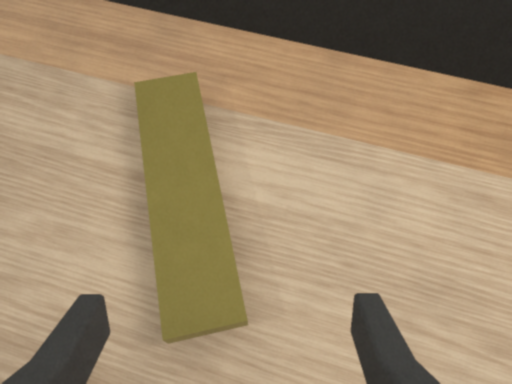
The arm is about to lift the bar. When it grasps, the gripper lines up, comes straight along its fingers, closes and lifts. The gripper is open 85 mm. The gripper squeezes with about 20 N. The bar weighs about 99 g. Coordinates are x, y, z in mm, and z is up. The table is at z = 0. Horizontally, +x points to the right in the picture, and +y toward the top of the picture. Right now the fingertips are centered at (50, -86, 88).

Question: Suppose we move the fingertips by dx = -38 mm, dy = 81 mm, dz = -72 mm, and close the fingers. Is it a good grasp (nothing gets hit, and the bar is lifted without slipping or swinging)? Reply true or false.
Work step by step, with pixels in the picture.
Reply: Open fingertips: (107, 199) and (249, 198)
Their height above the table: 16 mm
Way in: clear.
The fingers overlap it by 8 mm from their tips.
Width at the pads: 46 mm
Once gripped, the pads press on it about 15° from head-on.
Weight: about 99 g
Center of mass: (184, 188)
The pads can hold that.
Answer: true

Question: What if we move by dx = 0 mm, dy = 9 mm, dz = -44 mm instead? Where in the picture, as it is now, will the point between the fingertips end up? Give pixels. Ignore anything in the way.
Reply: (236, 313)

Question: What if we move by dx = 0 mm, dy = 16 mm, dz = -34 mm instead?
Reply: (235, 292)
